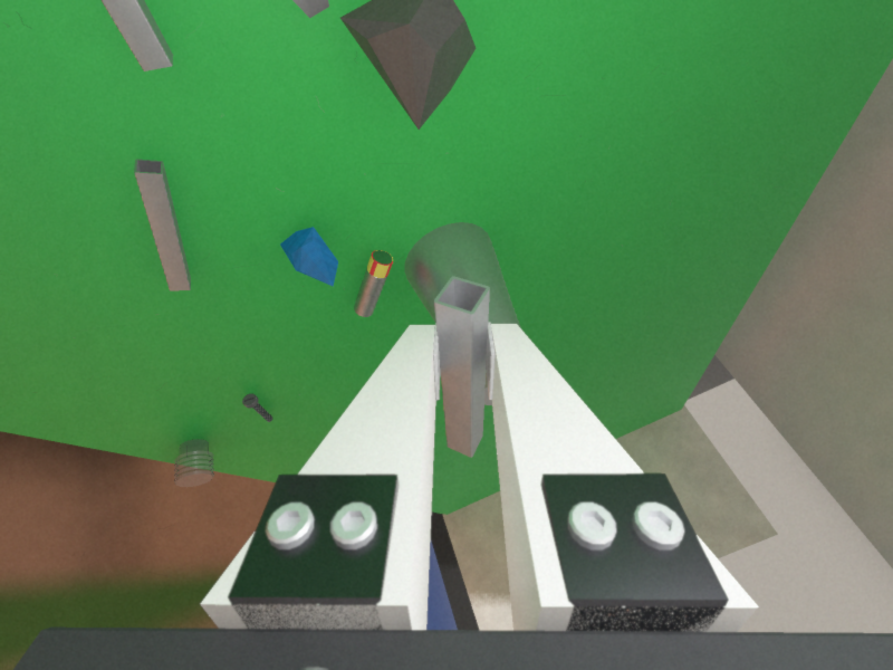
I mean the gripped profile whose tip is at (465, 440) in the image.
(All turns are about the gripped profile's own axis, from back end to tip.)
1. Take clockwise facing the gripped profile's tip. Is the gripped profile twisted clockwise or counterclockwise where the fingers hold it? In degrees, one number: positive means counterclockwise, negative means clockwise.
26
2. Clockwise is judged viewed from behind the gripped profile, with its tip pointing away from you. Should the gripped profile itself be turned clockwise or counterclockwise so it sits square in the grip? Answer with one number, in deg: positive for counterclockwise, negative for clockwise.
26
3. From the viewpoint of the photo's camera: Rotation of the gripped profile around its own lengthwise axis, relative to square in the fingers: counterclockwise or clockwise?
Clockwise
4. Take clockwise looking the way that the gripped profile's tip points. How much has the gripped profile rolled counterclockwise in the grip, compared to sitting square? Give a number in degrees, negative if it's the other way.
-26
